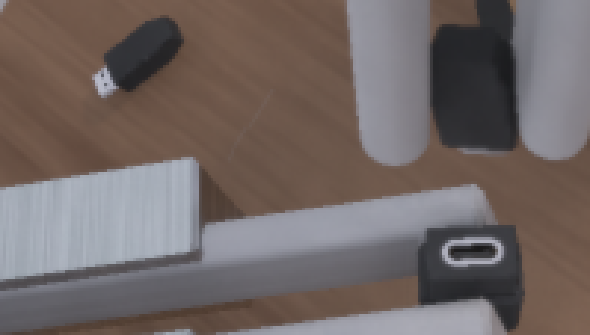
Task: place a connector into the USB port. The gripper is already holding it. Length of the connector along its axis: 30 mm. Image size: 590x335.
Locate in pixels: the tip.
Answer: (484, 148)
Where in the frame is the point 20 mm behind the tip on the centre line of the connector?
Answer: (472, 82)
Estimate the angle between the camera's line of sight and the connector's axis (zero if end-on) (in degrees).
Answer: 26.3°
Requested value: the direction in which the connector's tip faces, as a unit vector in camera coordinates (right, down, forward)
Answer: [0.08, 0.27, 0.96]
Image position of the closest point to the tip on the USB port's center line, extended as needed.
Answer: (479, 169)
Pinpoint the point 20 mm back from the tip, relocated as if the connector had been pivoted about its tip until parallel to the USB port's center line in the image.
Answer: (491, 74)
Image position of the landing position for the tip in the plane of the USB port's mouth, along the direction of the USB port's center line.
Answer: (476, 232)
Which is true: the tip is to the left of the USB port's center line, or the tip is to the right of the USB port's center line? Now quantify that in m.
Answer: right, 0.0004 m
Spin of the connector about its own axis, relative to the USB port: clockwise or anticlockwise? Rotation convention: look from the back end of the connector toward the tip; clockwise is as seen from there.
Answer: clockwise
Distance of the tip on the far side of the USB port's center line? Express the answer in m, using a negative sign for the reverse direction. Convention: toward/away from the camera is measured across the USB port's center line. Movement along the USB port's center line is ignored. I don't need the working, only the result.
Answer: 0.0037
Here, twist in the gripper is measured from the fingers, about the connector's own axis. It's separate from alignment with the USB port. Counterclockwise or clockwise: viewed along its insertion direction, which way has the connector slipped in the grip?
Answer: It has slipped clockwise in the grip.
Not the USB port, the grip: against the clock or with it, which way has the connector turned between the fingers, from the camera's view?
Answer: with
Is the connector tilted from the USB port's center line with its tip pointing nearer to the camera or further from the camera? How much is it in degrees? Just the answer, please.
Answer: further, 4.1°
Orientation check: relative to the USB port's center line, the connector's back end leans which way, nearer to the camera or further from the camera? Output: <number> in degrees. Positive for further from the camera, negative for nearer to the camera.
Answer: -4.1
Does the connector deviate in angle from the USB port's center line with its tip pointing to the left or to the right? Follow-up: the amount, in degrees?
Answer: right, 7.2°
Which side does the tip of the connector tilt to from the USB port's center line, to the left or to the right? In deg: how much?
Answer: right, 7.2°
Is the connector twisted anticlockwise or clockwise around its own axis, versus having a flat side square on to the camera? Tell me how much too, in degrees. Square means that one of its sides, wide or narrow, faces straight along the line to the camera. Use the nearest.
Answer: clockwise, 16.6°
